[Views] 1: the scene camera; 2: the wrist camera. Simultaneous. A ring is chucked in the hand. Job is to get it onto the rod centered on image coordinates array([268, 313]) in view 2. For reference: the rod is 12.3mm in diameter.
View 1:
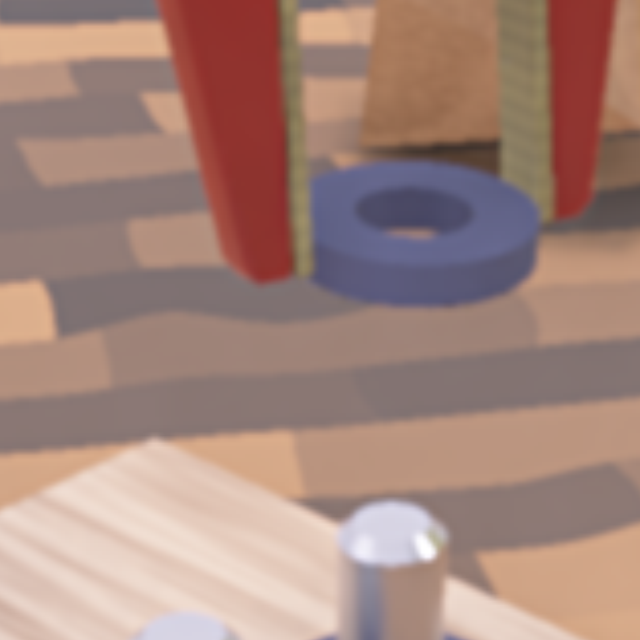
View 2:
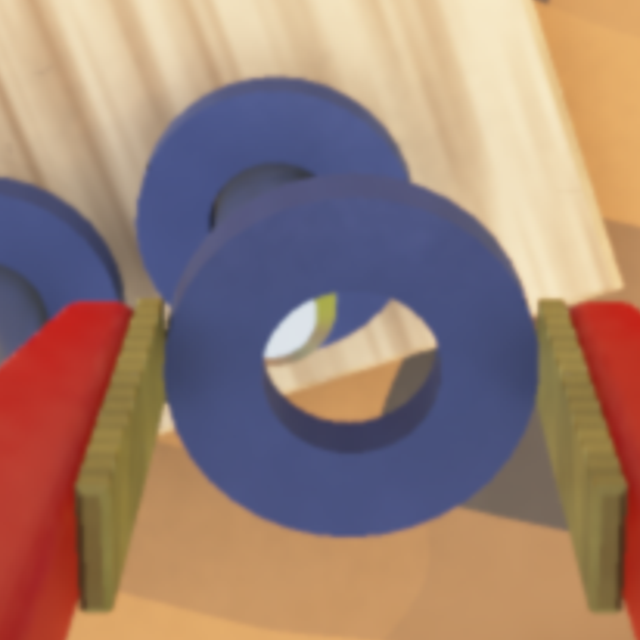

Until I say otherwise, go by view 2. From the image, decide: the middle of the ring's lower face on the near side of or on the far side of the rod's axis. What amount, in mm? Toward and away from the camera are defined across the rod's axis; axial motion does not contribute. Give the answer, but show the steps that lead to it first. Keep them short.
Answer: View 2: leading end at (349, 343), rod at (268, 313)
View 1: leading end at (412, 254), rod at (391, 522)
Let g be the gap along the axis, d the offset away from view 2's camera, and s the offset to the right in view 2
s ≈ 6.9 mm
In view 2 it looks 1.8 mm out along the axis: 0.39 g + 0.92 d - 0.04 s = 1.8
In view 1 it looks 29.8 mm out along the axis: 0.87 g - 0.45 d + 0.21 s = 29.8
Solving: g = 27.7 mm, d = -9.5 mm
So: 9.5 mm to the near side
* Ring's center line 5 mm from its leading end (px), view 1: (414, 214)
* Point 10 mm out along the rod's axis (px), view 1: (391, 443)
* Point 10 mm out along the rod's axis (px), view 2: (264, 358)
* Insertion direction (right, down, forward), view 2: [0.00, -0.41, 0.91]
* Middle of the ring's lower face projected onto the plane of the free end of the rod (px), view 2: (350, 218)
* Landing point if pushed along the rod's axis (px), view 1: (410, 472)
